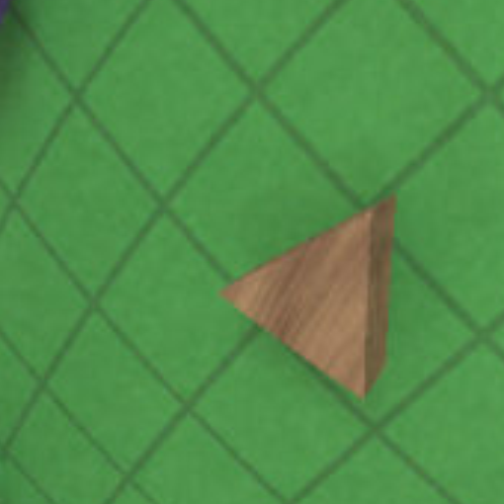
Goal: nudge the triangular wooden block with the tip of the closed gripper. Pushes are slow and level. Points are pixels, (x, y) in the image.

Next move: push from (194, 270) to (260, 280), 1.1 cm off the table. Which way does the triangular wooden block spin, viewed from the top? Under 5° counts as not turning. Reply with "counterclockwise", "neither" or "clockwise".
neither
